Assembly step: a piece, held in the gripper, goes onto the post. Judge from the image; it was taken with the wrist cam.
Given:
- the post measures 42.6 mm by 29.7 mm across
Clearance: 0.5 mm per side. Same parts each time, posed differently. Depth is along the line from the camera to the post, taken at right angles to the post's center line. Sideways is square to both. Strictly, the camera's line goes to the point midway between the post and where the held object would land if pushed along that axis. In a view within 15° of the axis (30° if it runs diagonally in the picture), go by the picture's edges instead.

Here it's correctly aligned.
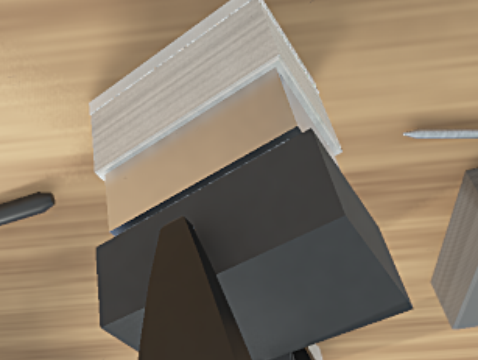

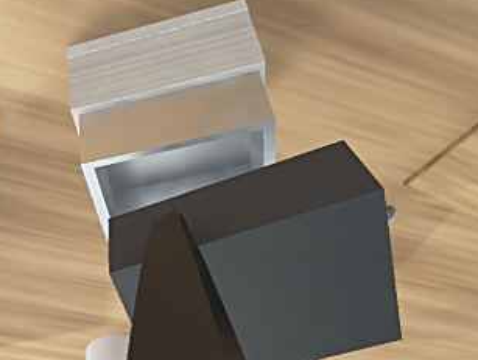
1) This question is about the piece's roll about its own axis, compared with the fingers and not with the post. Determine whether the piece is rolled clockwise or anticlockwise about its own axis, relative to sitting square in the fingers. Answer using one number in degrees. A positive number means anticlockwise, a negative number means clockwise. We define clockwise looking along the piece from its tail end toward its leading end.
-20
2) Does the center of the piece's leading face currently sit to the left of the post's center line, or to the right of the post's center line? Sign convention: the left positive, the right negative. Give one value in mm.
-9
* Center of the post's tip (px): [182, 189]
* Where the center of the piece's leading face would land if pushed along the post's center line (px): [222, 180]
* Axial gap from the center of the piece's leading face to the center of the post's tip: 21 mm

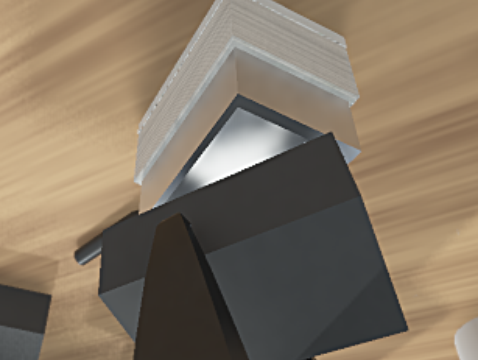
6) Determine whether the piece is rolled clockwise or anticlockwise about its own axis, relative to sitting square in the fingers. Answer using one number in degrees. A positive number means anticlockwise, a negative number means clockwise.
-9
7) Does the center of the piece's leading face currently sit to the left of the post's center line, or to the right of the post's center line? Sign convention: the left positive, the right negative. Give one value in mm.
0
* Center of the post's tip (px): [238, 193]
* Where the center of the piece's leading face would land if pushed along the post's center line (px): [236, 193]
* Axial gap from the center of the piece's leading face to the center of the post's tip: 16 mm

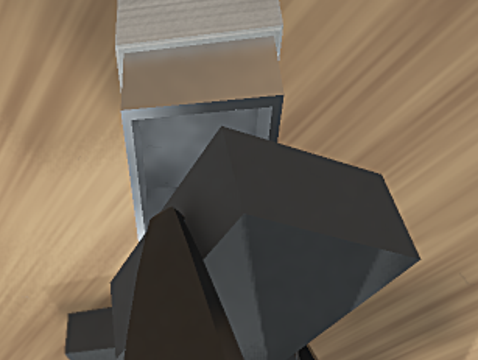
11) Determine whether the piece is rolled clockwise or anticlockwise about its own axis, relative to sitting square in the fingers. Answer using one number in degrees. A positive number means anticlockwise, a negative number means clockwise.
+29
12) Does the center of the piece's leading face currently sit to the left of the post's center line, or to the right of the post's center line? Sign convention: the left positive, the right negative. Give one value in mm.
-6
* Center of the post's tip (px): [200, 182]
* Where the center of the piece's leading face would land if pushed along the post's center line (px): [227, 192]
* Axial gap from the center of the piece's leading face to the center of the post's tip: 11 mm

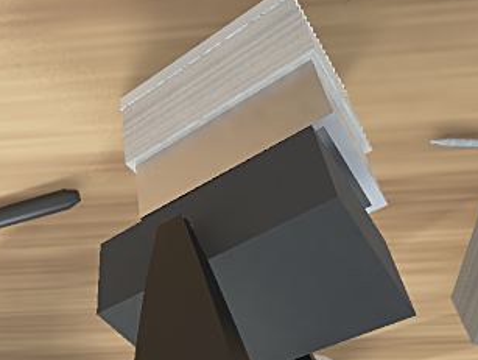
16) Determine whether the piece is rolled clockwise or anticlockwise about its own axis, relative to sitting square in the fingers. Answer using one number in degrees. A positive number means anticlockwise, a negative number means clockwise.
0
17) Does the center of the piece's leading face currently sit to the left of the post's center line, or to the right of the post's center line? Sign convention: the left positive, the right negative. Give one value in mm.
+6
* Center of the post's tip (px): [261, 211]
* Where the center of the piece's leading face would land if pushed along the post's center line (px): [233, 218]
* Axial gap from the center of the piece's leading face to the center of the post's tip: 7 mm

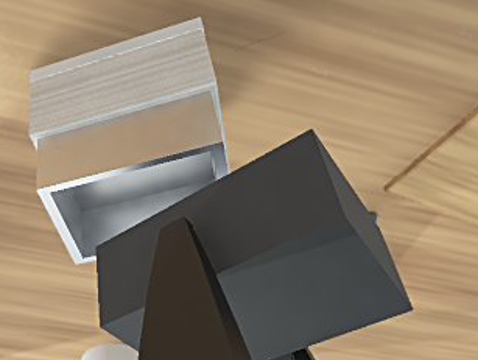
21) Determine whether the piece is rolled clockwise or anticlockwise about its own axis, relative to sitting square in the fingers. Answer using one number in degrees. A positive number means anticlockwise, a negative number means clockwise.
0
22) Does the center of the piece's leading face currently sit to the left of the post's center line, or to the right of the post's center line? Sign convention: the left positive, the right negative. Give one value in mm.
-19
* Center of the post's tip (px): [140, 210]
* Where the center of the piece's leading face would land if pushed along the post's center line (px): [220, 176]
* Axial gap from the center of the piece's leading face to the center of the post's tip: 18 mm

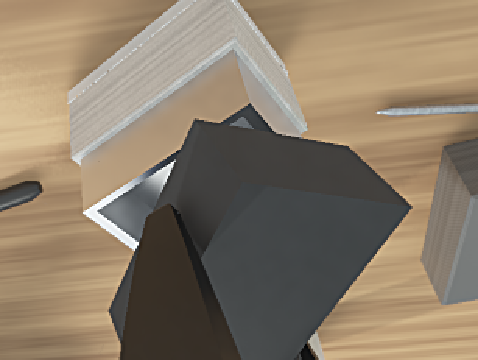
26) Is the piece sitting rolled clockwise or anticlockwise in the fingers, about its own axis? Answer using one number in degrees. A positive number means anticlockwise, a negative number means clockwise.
+31
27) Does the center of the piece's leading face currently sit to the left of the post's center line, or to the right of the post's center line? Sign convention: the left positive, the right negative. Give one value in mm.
-3
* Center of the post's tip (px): [198, 198]
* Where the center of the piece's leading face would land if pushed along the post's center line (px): [209, 192]
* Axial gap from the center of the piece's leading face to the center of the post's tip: 12 mm

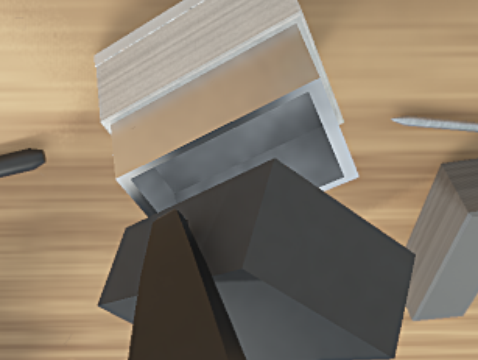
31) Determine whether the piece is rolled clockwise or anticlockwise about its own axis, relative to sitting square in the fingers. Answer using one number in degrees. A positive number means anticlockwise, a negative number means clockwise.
+20
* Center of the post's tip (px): [237, 178]
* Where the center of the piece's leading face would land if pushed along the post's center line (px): [239, 191]
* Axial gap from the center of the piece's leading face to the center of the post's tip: 14 mm
